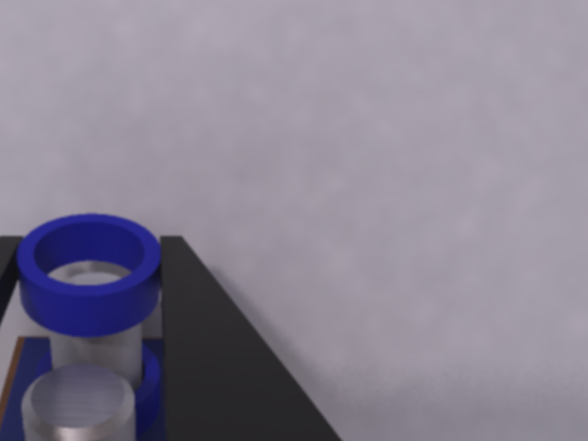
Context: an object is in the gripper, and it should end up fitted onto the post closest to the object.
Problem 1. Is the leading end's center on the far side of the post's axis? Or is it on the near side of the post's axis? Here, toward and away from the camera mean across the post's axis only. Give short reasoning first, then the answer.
Leading end at (90, 292), post at (93, 293)
Gap along the axis ≈ 4.8 mm
Pushed straight on, it lands at (91, 311)
Its miss has a component of 17.0 px to the near side
Scale that way ≈ 2.77 px/mm
Offset = 17.0 / 2.77 = 6.1 mm
Answer: near side
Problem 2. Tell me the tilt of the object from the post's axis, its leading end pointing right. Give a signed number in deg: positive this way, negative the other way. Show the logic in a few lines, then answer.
Leading end at (90, 292)
10 mm back along its center line: (89, 251)
If it were straight, that would be at (88, 250)
The difference has a component of 1.1 px right
At about 5.07 px/mm, that's 1.1 / 5.07 = 0.2 mm
Its back end leans asin(0.2 / 10) = 1° that way, so its leading end points left
Answer: -1
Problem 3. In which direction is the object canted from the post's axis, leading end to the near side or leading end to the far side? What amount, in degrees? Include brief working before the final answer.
If it were straight, the object would be seen about 55° from end-on
It's seen about 52° from end-on
Its back end leans 55 - 52 = 3° to the near side, so its leading end points to the far side
Answer: far side, 3 degrees
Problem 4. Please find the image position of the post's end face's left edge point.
(54, 296)
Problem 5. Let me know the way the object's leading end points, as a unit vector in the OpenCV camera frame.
[-0.02, 0.84, 0.54]
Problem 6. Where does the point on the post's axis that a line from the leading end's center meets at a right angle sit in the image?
(92, 275)
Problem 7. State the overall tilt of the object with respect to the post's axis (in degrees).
3 degrees
